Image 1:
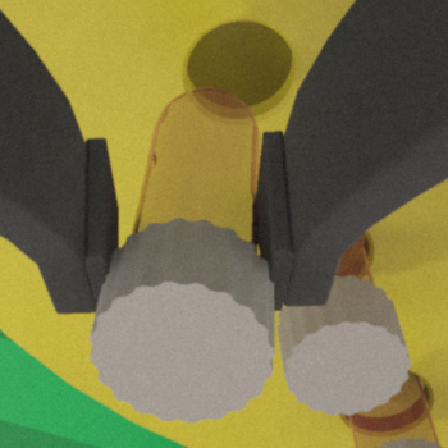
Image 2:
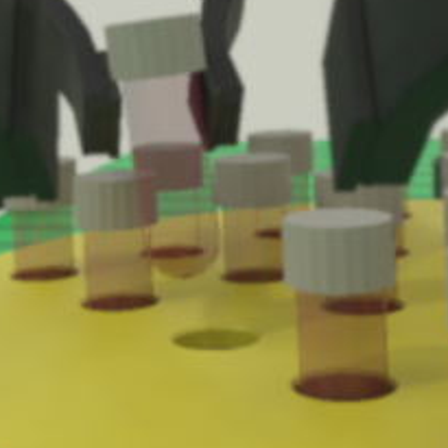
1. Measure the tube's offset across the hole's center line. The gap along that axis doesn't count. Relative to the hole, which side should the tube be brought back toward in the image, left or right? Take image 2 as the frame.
Right
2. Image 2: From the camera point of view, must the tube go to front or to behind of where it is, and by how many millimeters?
To behind, 1.8 mm
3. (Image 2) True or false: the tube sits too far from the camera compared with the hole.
False
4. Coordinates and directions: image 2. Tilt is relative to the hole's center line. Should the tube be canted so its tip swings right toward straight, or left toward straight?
Left
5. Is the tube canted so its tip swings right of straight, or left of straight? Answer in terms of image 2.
Right
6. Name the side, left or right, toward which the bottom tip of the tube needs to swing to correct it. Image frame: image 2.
left
